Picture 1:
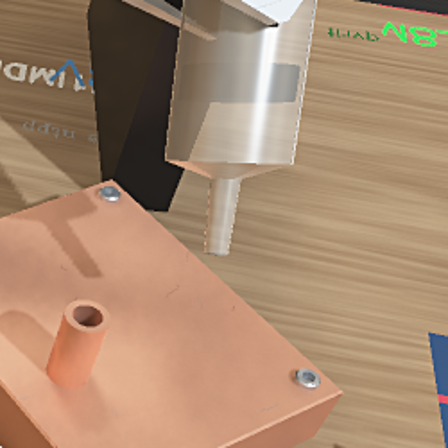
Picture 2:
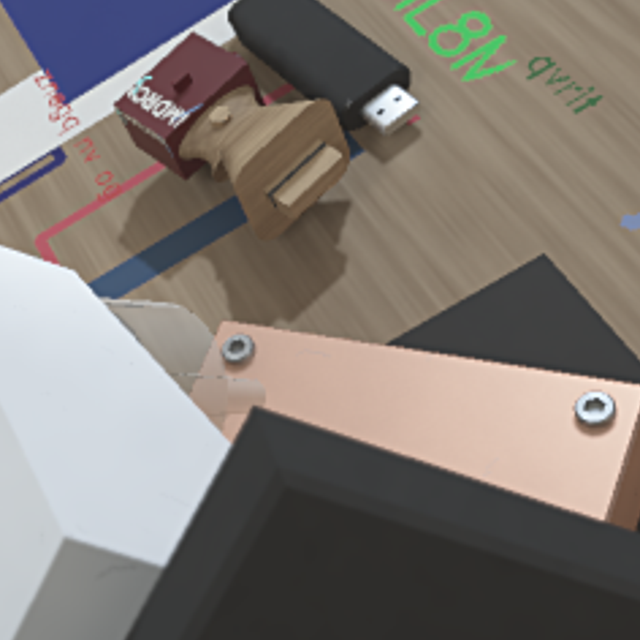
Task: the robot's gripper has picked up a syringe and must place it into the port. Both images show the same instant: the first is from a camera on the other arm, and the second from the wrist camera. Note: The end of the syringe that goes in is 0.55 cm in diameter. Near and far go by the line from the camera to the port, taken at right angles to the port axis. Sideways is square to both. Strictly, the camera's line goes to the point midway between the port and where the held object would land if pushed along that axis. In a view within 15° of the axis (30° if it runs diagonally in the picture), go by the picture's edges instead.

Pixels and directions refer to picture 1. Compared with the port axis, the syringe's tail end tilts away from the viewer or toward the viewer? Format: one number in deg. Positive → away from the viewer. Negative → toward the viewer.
34
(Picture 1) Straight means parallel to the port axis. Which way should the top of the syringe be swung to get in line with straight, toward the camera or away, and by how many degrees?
Toward the camera, 34°
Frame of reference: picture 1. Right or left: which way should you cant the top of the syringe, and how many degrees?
Right, 15 degrees
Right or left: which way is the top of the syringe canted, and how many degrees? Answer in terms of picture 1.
Left, 15 degrees
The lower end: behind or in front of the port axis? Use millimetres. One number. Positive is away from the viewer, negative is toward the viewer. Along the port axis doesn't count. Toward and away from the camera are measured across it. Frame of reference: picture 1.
17.8
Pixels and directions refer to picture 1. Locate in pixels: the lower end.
(215, 253)
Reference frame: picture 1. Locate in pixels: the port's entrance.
(87, 316)
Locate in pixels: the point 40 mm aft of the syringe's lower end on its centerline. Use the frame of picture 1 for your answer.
(244, 34)
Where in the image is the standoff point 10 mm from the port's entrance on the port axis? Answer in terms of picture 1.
(101, 278)
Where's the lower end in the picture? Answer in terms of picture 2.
(253, 396)
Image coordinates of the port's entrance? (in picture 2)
(449, 498)
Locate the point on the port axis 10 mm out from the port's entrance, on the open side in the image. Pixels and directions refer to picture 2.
(432, 459)
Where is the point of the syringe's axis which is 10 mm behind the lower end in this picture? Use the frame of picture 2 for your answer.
(199, 395)
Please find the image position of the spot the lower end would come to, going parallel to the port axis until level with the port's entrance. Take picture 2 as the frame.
(274, 433)
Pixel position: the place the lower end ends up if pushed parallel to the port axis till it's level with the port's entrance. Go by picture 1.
(199, 289)
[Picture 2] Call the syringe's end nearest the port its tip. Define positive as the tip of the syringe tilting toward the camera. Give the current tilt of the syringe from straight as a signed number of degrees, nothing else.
-14
